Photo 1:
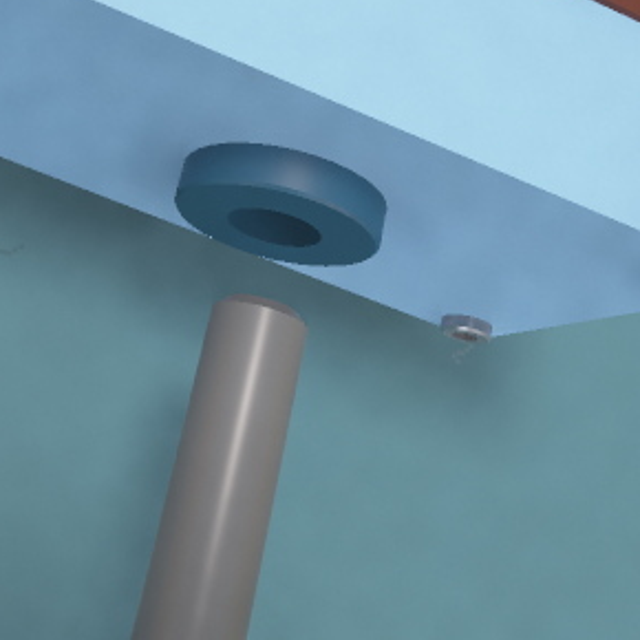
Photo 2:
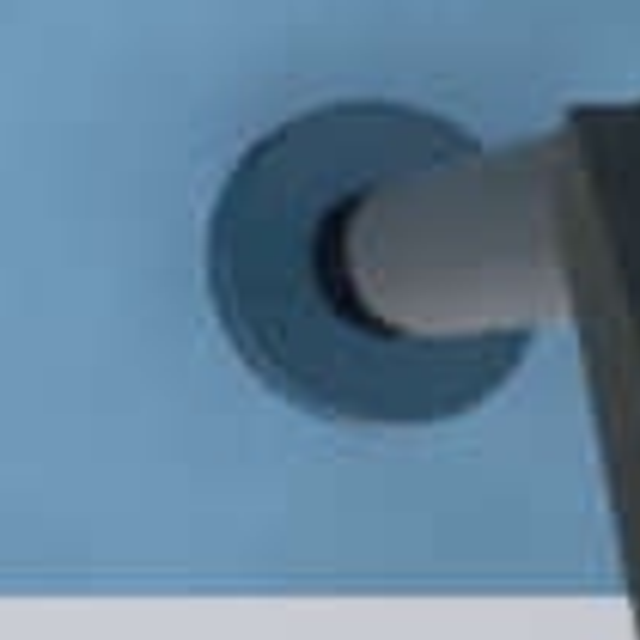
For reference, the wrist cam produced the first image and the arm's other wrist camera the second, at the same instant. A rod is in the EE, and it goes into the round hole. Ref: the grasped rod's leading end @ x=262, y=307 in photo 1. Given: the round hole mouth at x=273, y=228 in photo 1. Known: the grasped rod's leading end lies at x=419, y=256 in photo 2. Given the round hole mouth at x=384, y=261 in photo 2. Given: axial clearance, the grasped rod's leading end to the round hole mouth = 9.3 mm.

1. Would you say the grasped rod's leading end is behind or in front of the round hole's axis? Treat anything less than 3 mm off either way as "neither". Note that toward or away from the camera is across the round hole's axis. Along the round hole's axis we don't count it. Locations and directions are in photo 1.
neither
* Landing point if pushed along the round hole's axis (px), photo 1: x=279, y=229
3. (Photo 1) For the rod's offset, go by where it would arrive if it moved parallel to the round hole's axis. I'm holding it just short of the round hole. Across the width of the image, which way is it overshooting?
To the right.
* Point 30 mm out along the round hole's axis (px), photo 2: x=547, y=227
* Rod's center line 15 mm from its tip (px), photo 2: x=501, y=239
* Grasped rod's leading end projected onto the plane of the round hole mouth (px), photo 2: x=376, y=265
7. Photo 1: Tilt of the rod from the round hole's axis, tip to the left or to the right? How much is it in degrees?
0.0°
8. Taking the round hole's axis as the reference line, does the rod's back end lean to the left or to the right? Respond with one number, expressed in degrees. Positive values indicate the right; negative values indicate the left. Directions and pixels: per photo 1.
0.0
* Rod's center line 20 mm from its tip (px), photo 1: x=219, y=497
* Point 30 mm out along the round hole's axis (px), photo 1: x=211, y=502
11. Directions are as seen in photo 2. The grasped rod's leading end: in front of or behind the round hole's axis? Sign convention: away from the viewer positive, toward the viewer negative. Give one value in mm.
-0.6
